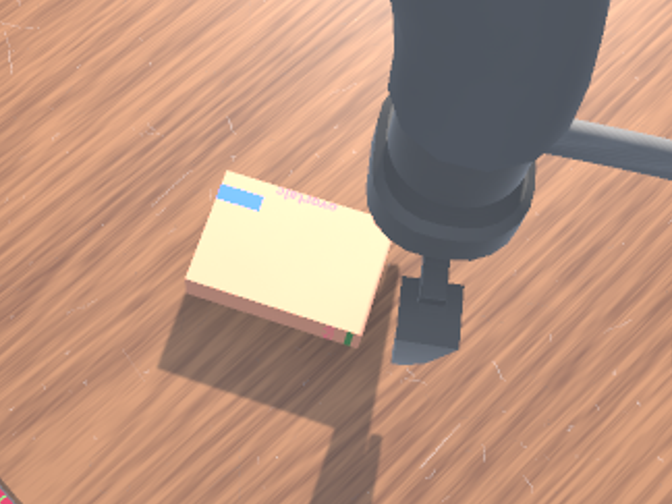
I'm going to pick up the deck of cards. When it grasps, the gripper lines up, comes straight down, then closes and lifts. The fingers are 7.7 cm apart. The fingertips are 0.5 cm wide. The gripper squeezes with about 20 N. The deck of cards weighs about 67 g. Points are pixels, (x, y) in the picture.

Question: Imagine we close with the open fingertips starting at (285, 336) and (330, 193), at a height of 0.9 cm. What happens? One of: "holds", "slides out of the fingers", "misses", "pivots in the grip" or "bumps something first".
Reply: holds
